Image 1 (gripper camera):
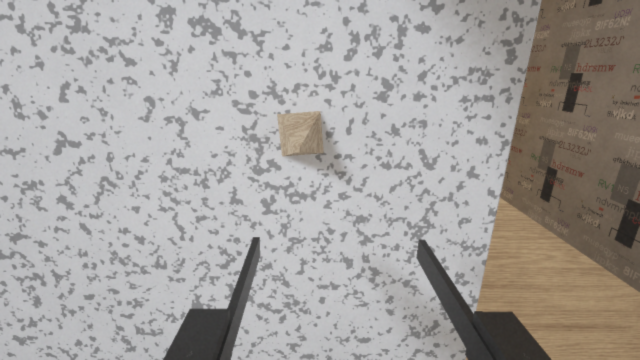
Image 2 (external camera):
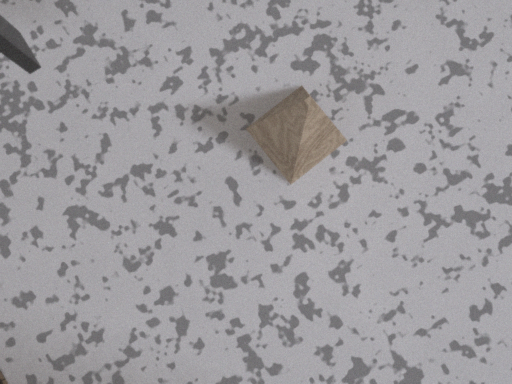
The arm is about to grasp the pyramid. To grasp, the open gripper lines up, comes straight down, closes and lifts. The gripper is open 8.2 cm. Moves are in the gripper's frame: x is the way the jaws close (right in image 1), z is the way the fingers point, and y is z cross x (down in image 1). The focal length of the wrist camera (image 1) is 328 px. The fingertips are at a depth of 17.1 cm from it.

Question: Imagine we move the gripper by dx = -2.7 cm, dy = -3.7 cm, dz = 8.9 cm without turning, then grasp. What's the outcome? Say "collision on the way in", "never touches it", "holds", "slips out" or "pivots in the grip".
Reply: holds

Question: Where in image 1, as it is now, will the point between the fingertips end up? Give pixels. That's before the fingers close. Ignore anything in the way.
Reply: (296, 141)

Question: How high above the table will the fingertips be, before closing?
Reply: 2.4 cm

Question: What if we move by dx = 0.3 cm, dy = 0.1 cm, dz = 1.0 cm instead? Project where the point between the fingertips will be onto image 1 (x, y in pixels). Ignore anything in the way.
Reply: (343, 238)

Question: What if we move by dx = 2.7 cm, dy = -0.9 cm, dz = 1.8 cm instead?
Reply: (385, 217)

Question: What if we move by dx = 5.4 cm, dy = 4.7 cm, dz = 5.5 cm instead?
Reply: (403, 267)

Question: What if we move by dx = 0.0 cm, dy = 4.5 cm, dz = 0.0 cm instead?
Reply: (335, 317)
